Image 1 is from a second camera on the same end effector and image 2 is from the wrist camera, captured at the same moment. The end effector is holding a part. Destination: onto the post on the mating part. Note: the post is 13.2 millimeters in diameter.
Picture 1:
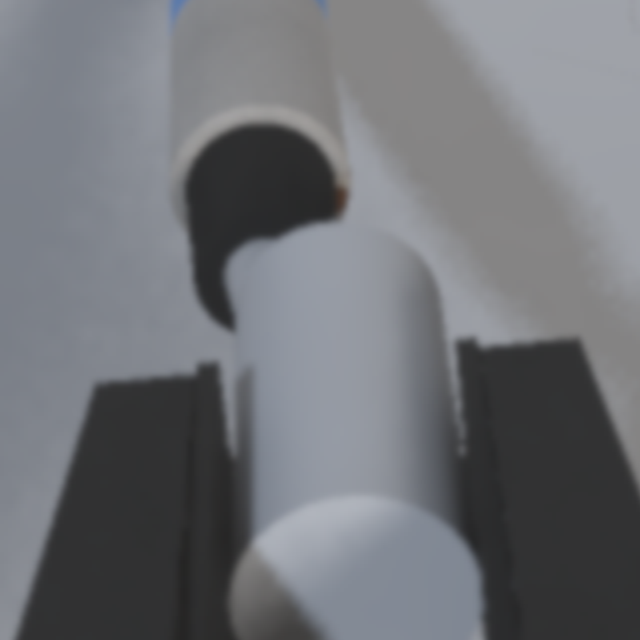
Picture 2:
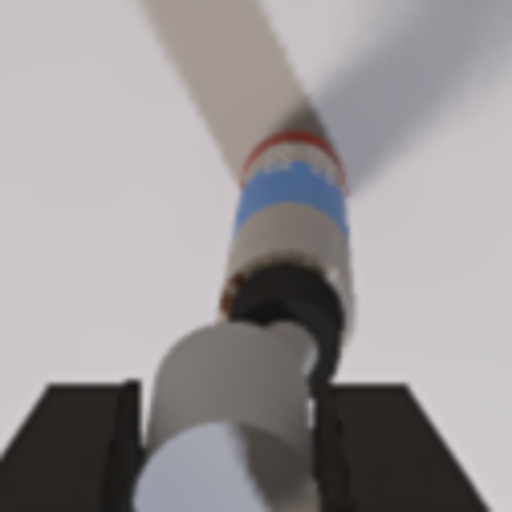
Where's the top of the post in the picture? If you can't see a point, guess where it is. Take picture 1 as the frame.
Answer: (270, 340)

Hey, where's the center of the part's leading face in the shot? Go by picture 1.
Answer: (338, 311)

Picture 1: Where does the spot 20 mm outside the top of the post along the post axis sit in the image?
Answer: (281, 494)

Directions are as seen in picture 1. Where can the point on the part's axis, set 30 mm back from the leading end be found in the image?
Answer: (353, 553)

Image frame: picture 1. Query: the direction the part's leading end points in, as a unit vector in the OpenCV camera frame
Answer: [-0.04, -0.37, 0.93]

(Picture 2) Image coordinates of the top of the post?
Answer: (283, 376)

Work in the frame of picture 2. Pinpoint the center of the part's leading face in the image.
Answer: (230, 396)

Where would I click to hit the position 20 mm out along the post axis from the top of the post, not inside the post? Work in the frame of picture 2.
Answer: (281, 434)

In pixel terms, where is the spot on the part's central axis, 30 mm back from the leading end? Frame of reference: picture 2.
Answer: (227, 491)

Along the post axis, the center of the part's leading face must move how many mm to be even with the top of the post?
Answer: 0 mm

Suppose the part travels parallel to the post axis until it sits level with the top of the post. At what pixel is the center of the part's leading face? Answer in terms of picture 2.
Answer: (230, 395)

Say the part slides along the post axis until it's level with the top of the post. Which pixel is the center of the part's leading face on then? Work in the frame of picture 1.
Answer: (338, 309)

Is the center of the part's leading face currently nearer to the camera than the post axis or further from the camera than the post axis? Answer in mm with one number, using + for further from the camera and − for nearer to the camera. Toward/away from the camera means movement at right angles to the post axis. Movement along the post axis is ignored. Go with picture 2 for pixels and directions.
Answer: 2

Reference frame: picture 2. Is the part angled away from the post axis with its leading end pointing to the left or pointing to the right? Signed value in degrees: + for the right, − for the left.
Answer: -2
